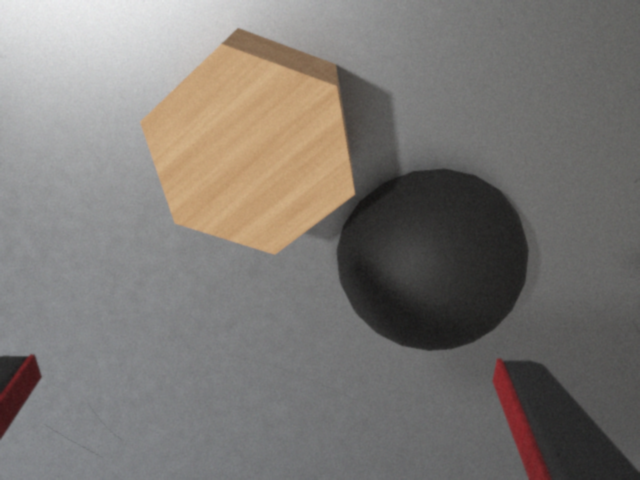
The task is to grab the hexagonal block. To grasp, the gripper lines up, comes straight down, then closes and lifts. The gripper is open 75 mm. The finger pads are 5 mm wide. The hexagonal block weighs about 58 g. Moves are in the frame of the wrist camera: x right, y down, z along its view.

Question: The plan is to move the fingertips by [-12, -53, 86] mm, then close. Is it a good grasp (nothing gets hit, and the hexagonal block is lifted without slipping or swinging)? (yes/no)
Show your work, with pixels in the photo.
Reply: Open fingertips: [139, 139] and [372, 140]
Their height above the table: 20 mm
Way in: clear.
The fingers overlap it by 12 mm from their tips.
Width at the pads: 59 mm
Once gripped, the pads press on it about 10° from head-on.
Weight: about 58 g
Center of mass: [256, 142], 3 mm horizontally from the middle of where it's gripped
The pads can hold that.
Answer: yes

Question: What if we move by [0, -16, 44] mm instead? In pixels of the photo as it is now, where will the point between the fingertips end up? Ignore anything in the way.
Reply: [283, 259]

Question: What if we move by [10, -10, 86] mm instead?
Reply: [323, 273]

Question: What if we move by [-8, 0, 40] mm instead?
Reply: [246, 328]

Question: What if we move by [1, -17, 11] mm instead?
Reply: [277, 261]

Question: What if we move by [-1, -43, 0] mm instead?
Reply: [261, 108]

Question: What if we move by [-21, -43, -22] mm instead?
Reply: [80, 65]
